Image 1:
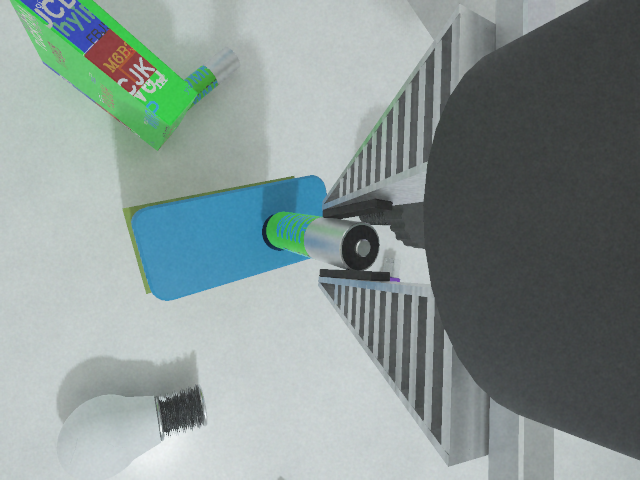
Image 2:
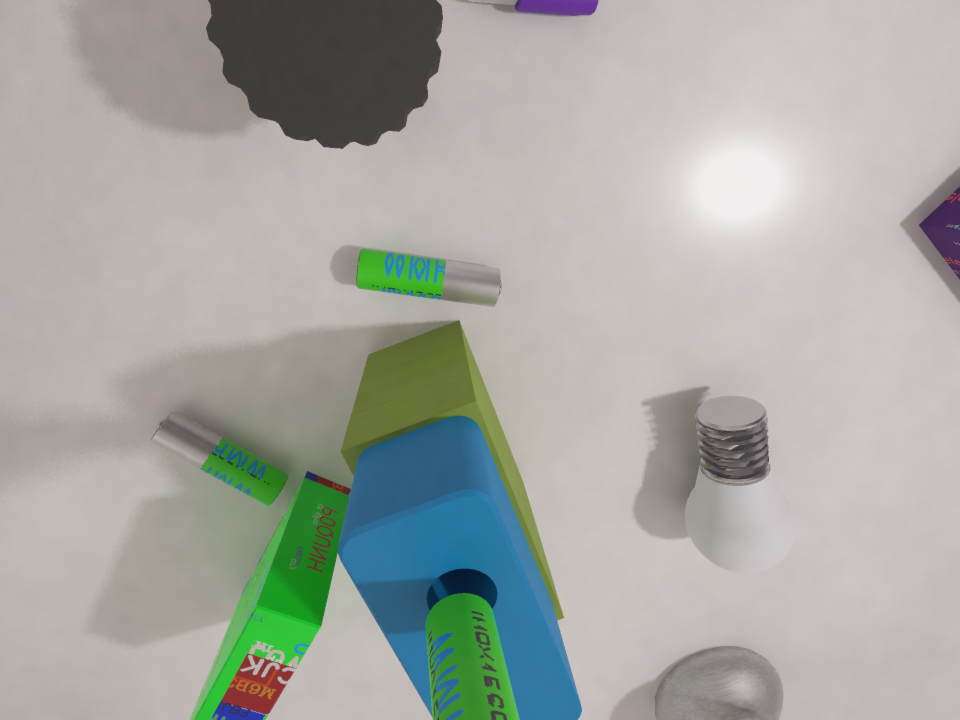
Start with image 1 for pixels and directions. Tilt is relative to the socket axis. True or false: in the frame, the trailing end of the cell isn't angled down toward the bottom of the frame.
False
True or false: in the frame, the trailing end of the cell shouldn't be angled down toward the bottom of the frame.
True
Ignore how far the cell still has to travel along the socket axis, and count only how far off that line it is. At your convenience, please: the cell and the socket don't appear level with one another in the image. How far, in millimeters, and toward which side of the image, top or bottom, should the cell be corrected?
Toward the bottom, 1 mm
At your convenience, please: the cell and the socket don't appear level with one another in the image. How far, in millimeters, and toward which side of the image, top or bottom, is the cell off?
Toward the top, 1 mm
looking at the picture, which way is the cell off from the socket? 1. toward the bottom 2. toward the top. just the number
2
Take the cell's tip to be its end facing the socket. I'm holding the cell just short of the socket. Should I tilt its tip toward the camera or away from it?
Away from the camera.
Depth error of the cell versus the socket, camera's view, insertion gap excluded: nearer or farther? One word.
nearer
